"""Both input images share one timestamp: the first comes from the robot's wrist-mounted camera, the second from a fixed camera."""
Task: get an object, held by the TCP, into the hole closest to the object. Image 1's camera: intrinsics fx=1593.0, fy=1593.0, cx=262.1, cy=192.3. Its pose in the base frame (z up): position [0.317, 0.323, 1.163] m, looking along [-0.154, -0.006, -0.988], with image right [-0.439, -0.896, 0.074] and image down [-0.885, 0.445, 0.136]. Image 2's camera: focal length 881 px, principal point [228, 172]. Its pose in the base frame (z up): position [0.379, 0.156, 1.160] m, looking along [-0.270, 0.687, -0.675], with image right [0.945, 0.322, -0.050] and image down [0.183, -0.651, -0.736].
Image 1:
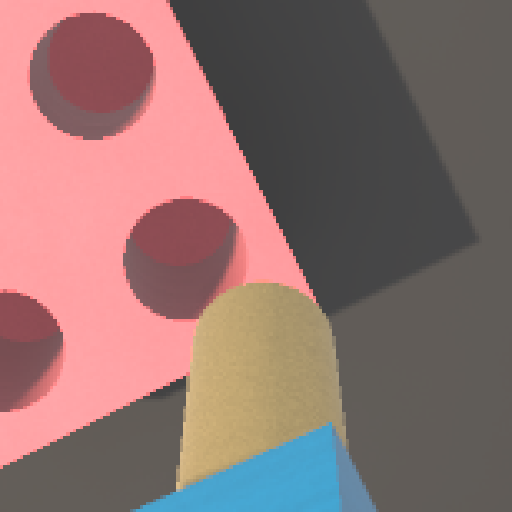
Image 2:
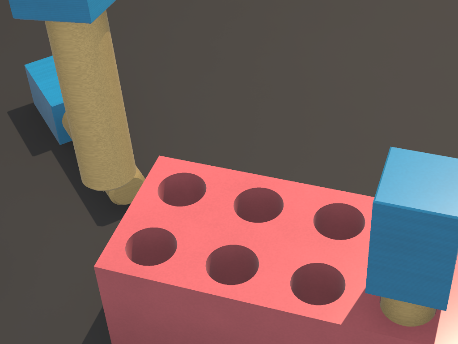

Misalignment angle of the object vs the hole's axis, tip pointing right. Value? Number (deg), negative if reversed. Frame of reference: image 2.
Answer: 1

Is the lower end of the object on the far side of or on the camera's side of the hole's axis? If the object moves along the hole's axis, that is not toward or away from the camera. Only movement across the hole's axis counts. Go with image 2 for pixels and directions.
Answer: camera's side

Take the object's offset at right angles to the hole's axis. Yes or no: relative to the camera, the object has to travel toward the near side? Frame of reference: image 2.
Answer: No

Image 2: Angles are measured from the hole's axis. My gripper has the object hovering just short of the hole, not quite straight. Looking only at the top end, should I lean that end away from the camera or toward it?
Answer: Toward the camera.

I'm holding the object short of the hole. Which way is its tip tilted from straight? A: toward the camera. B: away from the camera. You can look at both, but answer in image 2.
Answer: A
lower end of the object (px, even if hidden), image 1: [263, 344]
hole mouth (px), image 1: [185, 260]
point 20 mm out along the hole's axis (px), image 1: [189, 287]
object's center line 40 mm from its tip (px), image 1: [264, 494]
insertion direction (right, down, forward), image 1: [-0.07, -0.14, 0.99]
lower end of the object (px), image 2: [109, 178]
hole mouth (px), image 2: [151, 246]
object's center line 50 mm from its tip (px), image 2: [78, 30]
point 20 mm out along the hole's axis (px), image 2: [144, 204]
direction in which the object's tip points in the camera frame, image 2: [0.10, 0.83, 0.56]
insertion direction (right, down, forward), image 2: [0.05, 0.74, 0.67]
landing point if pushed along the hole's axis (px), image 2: [124, 253]
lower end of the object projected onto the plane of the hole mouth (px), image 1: [245, 288]
